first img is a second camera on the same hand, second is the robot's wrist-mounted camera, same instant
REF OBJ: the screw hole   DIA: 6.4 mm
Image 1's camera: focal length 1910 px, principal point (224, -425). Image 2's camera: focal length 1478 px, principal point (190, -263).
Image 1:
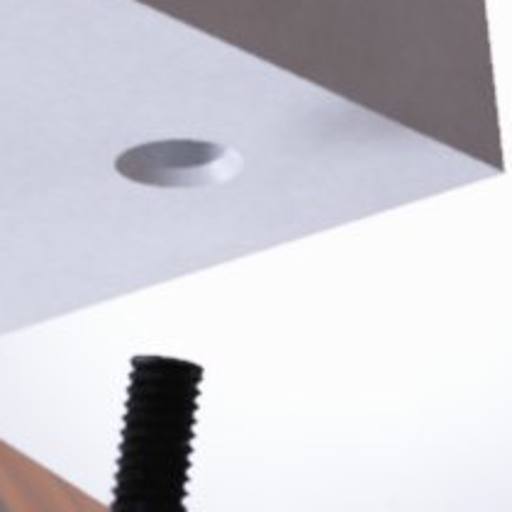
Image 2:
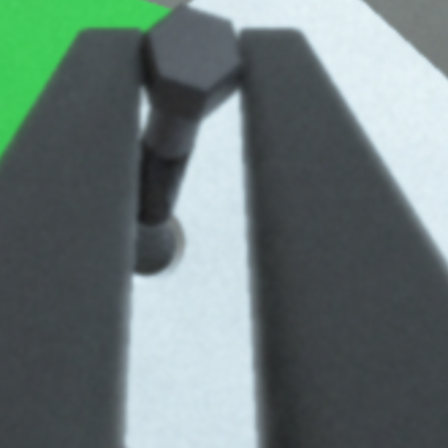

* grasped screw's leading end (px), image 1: (167, 361)
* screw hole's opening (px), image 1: (178, 164)
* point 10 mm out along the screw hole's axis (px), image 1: (179, 321)
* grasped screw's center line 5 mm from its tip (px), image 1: (155, 450)
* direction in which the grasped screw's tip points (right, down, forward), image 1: [0.13, -0.84, 0.54]
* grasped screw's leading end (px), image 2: (149, 204)
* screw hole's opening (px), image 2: (145, 242)
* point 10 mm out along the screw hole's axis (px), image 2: (143, 210)
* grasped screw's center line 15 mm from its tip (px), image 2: (170, 132)
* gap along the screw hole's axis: 12.4 mm
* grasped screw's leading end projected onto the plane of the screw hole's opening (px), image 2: (152, 244)
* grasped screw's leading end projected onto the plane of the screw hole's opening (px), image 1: (167, 163)

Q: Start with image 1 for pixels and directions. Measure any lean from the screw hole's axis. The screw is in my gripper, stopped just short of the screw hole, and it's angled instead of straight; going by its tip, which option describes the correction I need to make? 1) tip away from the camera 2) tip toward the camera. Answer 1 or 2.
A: 1

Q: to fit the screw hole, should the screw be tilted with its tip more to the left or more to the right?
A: left

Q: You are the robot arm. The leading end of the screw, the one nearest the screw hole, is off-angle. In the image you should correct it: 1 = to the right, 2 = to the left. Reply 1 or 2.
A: 2

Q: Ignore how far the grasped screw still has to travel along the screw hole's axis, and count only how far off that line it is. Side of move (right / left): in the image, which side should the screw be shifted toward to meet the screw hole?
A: Right

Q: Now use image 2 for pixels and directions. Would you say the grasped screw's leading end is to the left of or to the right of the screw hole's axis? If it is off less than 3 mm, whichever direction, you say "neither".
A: neither

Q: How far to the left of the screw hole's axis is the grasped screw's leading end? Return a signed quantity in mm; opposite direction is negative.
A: -0.7

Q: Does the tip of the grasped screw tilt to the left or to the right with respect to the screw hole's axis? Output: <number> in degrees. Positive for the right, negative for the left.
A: -9

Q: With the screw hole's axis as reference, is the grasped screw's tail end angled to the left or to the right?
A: right
